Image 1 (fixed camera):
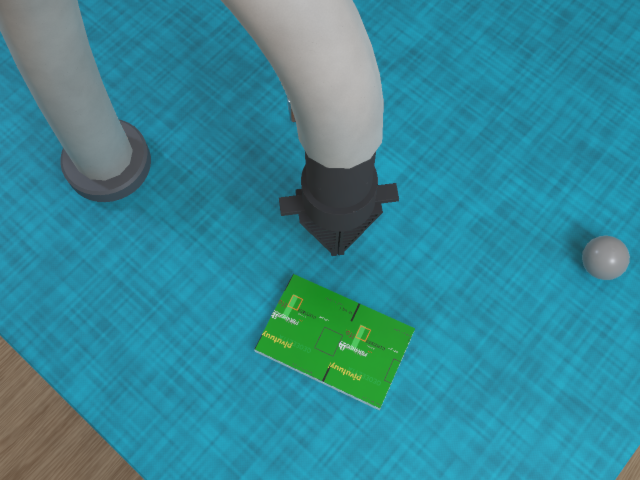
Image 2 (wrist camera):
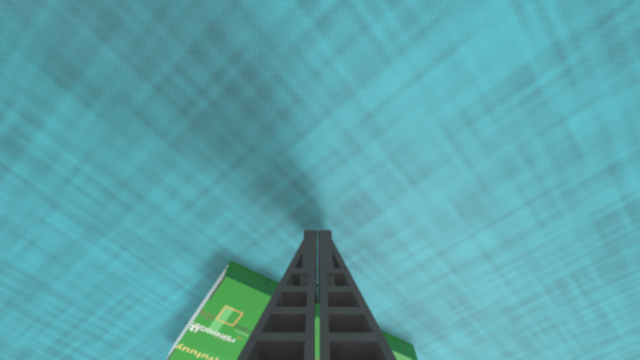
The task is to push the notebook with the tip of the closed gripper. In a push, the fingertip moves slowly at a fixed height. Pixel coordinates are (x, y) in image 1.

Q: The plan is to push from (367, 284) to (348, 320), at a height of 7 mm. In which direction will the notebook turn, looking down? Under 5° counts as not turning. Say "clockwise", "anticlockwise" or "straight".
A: straight
